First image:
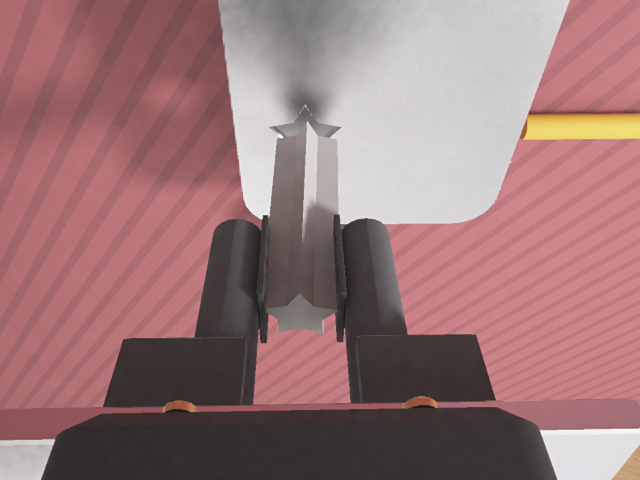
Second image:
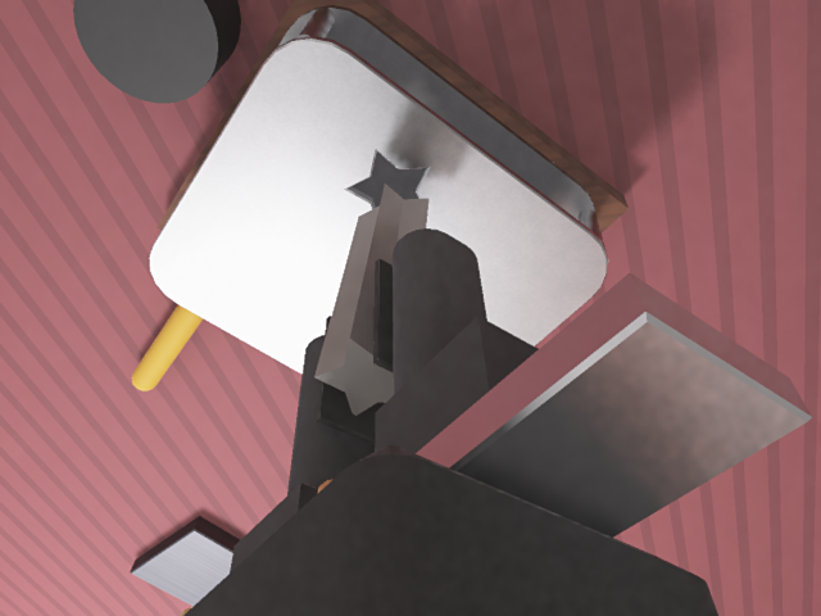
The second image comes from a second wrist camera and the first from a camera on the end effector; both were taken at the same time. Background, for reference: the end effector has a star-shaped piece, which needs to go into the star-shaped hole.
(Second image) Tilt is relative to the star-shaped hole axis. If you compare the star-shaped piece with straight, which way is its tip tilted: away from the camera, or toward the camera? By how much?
Away from the camera, 2.3 degrees
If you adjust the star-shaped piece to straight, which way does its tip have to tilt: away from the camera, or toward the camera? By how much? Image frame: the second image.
Toward the camera, 2.3 degrees
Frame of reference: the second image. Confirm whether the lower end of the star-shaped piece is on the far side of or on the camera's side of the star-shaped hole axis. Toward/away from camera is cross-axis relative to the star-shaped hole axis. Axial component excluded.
Far side
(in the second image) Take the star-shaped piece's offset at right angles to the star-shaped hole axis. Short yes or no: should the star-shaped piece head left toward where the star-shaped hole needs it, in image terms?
Yes
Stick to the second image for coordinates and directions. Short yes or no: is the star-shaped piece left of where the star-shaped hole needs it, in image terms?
No
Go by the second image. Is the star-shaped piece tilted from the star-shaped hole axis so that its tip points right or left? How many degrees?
Left, 0.2°
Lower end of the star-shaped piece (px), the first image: (307, 146)
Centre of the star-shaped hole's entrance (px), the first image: (305, 136)
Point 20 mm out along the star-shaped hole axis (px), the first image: (305, 182)
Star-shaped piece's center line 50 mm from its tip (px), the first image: (301, 292)
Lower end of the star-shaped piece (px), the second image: (397, 217)
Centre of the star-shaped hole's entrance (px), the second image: (391, 191)
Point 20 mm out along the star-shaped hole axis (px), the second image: (381, 235)
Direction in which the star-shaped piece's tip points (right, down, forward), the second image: [0.07, -0.57, 0.82]
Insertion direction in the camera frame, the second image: [0.08, -0.60, 0.80]
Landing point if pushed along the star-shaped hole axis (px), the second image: (400, 200)
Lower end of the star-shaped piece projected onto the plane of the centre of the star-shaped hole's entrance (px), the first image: (306, 128)
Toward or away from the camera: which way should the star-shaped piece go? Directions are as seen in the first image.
Away from the camera
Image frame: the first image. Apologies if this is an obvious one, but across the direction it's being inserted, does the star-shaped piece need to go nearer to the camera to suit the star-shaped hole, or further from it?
further
